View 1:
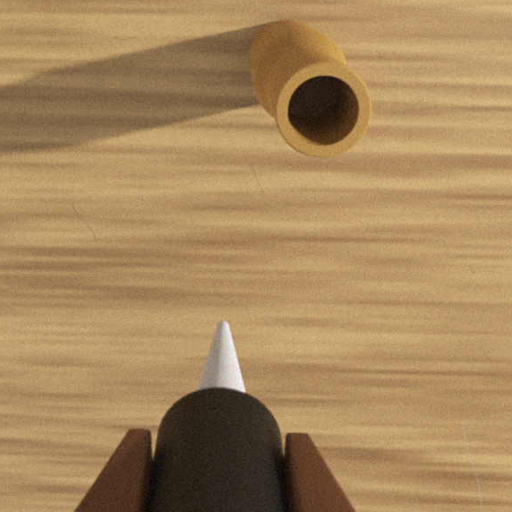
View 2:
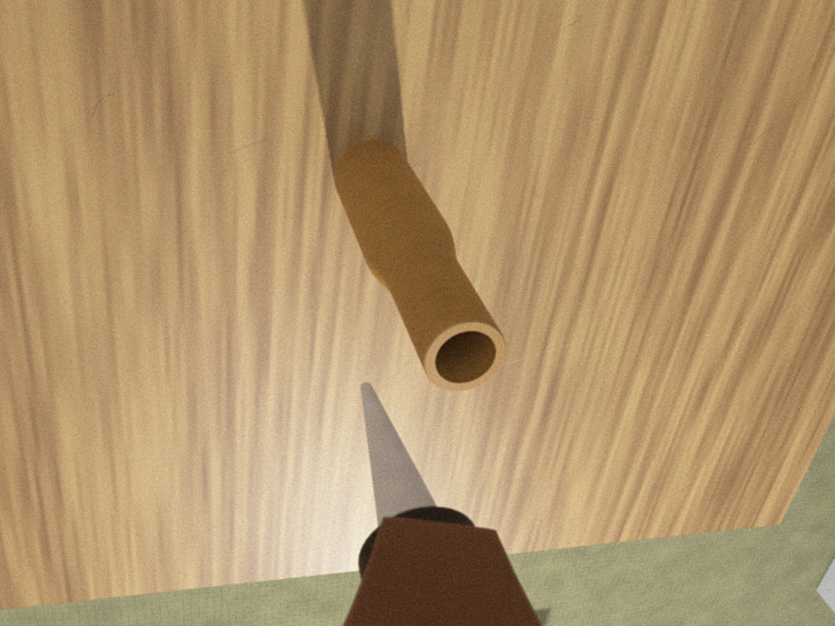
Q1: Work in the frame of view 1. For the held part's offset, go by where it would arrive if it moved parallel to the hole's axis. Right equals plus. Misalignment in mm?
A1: -21 mm

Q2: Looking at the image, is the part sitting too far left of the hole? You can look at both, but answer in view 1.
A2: Yes

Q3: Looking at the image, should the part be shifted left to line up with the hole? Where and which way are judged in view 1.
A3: No

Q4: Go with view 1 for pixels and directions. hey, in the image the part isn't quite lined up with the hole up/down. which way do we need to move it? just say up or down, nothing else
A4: up
